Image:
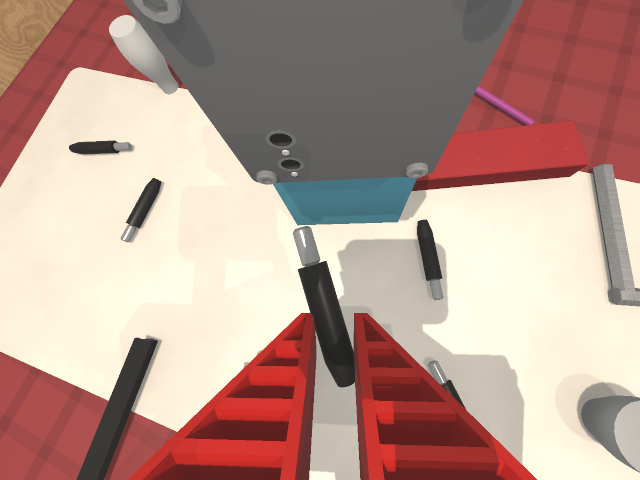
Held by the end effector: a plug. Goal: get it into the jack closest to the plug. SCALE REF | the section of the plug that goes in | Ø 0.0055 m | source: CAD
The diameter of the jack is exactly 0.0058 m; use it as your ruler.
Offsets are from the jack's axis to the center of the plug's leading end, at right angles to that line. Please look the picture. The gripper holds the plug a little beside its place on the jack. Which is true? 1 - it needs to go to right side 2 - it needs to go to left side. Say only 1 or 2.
2
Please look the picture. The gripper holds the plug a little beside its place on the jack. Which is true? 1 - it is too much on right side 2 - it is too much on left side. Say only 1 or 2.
1
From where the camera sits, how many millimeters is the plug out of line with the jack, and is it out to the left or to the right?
3 mm, to the right
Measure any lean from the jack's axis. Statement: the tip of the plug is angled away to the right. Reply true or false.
false
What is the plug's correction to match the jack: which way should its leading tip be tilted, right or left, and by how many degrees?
Right, 18 degrees
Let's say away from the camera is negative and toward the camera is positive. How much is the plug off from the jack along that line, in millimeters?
-2 mm
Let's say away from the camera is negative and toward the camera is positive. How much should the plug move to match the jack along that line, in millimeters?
+2 mm
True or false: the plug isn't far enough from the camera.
False
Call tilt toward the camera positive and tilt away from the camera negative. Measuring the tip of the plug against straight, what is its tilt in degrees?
+11°
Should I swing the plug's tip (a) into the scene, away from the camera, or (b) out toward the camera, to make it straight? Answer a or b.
a
